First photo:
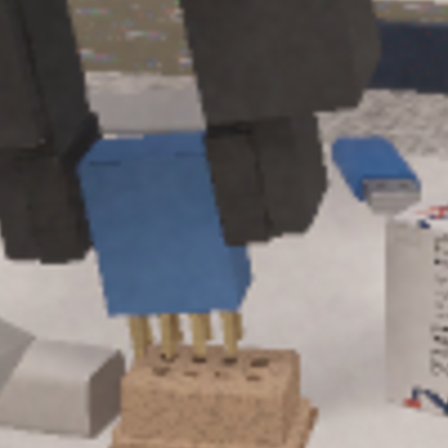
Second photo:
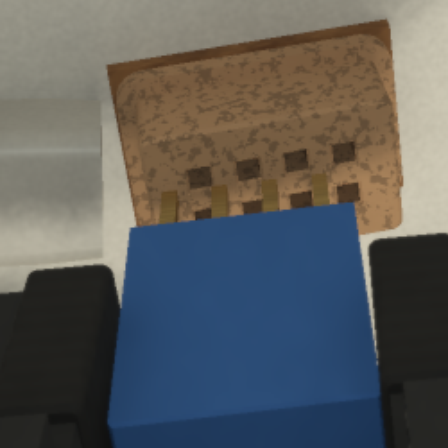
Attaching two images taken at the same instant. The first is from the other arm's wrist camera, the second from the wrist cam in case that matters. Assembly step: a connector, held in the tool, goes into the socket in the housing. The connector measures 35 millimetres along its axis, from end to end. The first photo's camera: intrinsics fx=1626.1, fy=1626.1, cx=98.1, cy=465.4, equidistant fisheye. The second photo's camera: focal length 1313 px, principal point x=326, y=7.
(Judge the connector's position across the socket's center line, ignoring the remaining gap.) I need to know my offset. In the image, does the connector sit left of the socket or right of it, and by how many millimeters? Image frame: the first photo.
Left of it, 3.2 mm
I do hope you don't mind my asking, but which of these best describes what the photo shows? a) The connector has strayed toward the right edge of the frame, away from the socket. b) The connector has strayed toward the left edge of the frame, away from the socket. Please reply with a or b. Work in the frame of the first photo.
b
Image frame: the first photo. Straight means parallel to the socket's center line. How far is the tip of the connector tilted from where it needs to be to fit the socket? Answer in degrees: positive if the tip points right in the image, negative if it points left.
+6°
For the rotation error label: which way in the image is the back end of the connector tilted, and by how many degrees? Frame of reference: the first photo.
Left, 6°
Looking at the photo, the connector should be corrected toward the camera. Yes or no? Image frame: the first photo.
Yes
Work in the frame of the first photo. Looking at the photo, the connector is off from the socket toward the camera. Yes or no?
No
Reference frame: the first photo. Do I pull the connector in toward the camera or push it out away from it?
Pull it in toward the camera, 0.9 mm.
